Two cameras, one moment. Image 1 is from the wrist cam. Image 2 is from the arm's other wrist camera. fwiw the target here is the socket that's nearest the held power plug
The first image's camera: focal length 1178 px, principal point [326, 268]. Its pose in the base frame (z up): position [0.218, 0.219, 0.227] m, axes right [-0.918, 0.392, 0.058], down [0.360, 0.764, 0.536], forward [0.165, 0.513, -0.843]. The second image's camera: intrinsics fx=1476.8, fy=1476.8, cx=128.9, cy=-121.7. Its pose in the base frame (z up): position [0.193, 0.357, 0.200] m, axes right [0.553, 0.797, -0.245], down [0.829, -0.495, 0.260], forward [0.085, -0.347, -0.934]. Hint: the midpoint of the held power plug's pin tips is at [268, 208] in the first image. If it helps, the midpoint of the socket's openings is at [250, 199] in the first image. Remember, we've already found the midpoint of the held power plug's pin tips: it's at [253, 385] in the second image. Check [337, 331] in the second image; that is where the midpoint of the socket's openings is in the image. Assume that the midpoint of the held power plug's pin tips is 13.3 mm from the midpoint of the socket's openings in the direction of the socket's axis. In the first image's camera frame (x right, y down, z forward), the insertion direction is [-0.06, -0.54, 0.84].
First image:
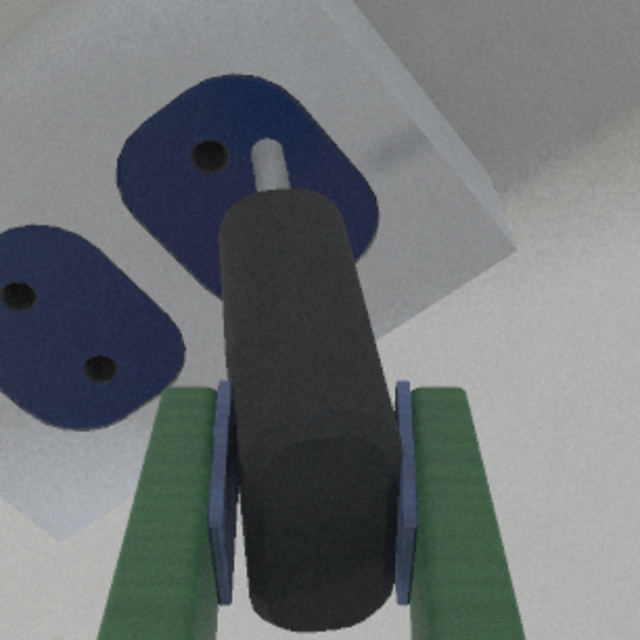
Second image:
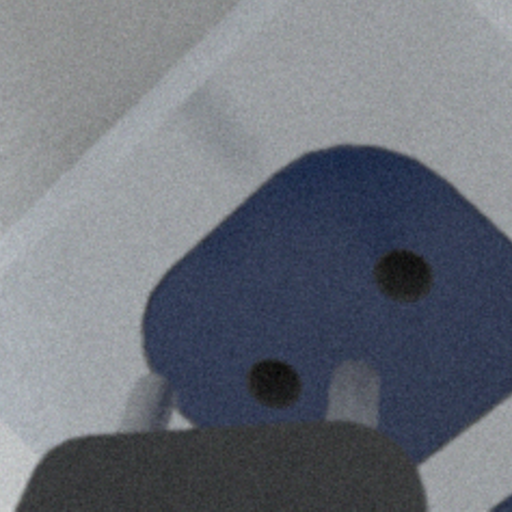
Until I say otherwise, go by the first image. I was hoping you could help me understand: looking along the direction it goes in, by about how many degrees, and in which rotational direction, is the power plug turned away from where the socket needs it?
37° clockwise
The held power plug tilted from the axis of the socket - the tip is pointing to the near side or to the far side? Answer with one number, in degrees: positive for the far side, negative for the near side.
-4
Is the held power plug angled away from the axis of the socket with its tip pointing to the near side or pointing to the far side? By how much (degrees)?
near side, 4°
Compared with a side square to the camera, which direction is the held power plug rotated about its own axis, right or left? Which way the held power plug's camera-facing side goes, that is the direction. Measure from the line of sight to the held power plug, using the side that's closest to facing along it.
right
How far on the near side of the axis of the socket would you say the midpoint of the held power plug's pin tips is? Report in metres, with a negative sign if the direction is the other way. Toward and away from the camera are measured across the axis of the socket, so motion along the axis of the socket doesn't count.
0.0059
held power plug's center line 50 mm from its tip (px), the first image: [311, 458]
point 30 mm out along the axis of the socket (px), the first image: [251, 308]
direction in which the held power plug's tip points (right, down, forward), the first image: [-0.13, -0.58, 0.80]
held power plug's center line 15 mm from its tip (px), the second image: [232, 477]
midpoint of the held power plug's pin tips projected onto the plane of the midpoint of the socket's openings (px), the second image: [275, 309]
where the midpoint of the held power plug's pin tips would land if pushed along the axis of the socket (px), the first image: [266, 165]
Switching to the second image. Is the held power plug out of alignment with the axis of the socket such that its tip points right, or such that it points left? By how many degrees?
left, 2°
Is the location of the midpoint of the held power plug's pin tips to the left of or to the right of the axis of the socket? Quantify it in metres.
left, 0.0064 m
